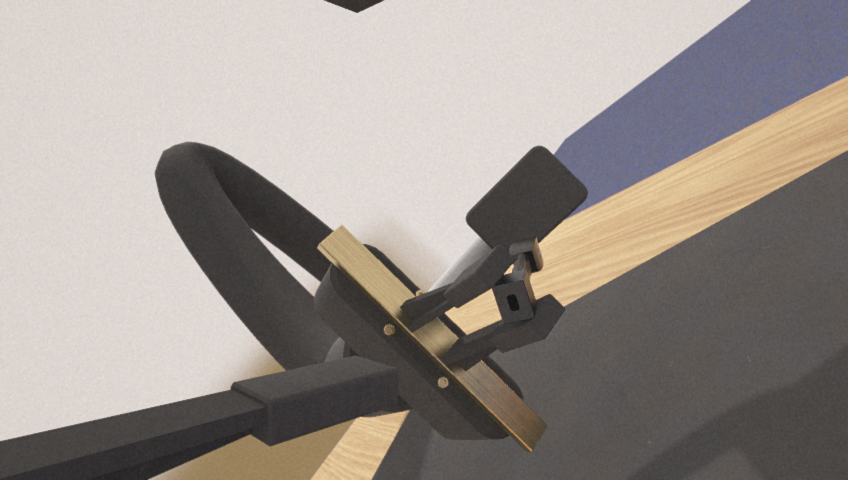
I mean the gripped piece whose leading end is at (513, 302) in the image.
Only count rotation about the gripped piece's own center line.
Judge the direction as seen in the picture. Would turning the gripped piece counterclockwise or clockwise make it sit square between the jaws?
Counterclockwise

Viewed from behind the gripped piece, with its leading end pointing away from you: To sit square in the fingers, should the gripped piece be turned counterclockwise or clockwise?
Clockwise
